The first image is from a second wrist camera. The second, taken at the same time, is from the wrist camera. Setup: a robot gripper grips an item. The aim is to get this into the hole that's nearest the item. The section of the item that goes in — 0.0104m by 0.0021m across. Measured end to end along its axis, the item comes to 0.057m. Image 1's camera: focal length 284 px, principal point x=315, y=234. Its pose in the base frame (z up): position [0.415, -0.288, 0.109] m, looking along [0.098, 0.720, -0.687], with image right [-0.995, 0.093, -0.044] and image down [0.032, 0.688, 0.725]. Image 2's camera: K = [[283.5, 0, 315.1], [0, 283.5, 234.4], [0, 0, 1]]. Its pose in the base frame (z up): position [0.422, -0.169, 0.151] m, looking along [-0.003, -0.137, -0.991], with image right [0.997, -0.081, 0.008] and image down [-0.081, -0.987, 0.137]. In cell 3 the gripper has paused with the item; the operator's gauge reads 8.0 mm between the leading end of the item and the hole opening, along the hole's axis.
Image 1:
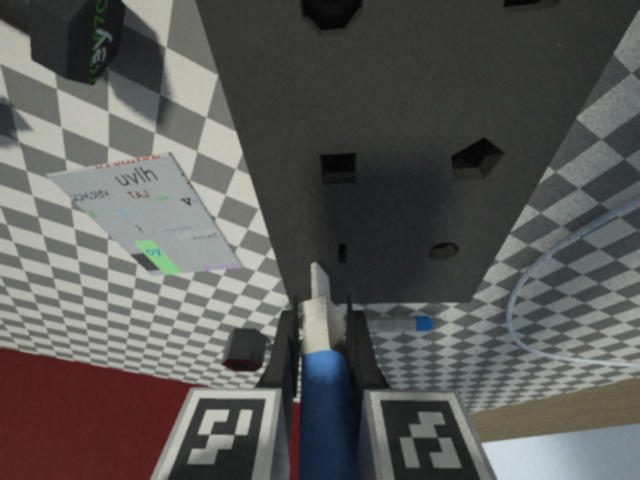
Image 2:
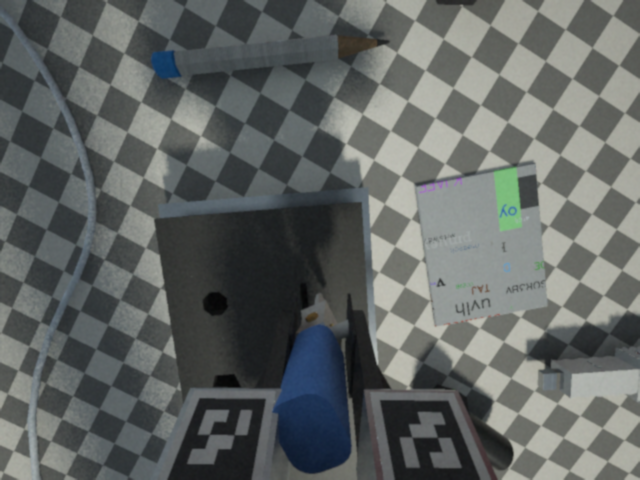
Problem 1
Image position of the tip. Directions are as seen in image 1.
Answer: x=320, y=270
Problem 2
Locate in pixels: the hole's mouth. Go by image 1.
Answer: x=341, y=254
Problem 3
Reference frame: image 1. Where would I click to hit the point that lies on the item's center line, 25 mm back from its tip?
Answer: x=324, y=341
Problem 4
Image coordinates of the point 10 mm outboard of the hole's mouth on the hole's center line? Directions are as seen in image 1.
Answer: x=342, y=277
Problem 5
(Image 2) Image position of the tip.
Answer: x=324, y=305
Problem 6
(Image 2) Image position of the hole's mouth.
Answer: x=304, y=296
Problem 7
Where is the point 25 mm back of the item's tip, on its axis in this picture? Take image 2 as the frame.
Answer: x=320, y=340
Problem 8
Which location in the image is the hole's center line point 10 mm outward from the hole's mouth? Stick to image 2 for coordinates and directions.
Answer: x=303, y=306
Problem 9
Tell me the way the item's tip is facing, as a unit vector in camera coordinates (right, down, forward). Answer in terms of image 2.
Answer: [0.07, -0.14, 0.99]
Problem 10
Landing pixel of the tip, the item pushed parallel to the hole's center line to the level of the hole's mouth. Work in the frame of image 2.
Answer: x=323, y=297
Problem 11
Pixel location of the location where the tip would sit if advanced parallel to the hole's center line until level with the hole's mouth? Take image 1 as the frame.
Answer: x=320, y=252
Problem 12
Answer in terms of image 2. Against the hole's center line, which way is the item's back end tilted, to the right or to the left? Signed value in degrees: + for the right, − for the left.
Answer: -5
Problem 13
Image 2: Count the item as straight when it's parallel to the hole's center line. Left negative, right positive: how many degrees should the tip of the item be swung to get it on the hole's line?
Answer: -5°
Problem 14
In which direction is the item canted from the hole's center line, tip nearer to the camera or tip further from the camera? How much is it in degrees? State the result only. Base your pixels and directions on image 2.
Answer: 0°
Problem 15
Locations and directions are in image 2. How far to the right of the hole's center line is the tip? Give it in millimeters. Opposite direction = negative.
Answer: 7.7
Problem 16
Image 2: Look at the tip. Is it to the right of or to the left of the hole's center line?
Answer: Right
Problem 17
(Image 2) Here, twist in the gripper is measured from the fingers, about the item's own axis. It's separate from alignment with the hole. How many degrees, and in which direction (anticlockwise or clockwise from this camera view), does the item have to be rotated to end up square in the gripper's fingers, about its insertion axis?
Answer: 26°, clockwise
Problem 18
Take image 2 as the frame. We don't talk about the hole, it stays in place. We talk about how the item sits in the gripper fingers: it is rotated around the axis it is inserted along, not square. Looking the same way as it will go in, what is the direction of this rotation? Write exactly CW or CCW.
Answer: CCW
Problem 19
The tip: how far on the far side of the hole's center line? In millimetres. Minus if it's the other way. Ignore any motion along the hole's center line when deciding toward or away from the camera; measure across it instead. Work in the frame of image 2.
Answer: 0.5
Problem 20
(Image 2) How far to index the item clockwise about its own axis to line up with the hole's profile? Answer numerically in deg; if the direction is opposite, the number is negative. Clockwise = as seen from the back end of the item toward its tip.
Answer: 22
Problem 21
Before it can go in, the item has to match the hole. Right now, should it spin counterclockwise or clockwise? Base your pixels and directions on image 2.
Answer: clockwise
